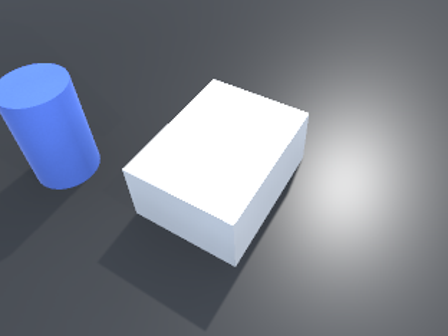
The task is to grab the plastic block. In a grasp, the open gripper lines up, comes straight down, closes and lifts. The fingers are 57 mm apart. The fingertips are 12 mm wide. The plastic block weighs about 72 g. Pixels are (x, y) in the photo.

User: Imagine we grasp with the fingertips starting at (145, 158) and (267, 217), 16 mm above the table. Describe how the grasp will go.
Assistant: It's held firmly, and lifts cleanly.
